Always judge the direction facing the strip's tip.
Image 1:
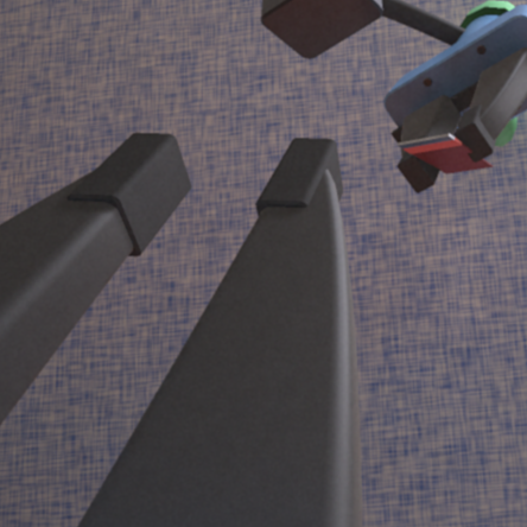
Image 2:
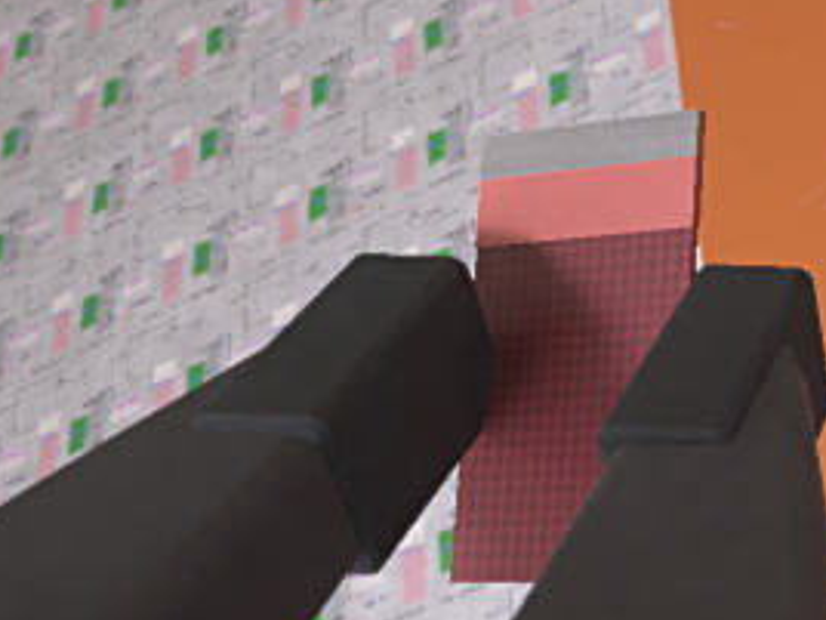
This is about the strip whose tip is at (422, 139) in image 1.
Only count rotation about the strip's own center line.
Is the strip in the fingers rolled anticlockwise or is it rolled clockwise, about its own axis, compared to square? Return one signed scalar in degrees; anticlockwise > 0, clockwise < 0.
-18
